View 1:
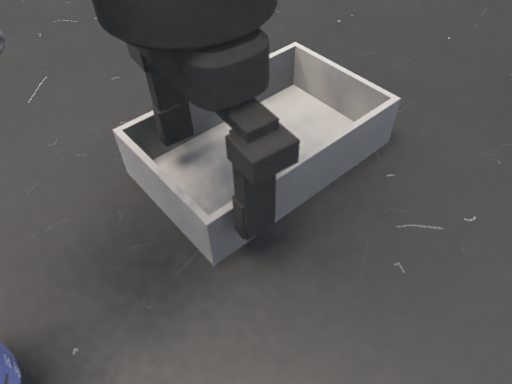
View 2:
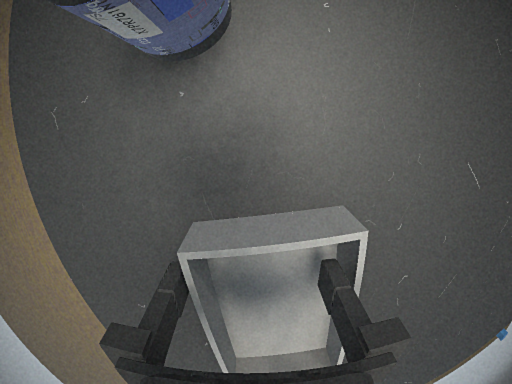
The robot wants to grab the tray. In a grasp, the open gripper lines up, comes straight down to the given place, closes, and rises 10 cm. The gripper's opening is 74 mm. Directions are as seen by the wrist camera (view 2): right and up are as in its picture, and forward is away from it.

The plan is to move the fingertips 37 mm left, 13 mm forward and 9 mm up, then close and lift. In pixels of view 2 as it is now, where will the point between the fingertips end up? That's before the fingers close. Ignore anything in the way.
(194, 253)

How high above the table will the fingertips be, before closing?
6 mm

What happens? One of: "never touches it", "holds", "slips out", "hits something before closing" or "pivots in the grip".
holds

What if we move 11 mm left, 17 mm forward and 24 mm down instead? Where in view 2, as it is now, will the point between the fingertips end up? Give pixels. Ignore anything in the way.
(237, 300)

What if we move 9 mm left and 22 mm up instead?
(237, 238)

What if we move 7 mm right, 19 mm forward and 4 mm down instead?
(264, 272)

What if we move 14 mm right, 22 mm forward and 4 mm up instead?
(275, 258)

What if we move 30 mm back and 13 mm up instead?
(253, 274)
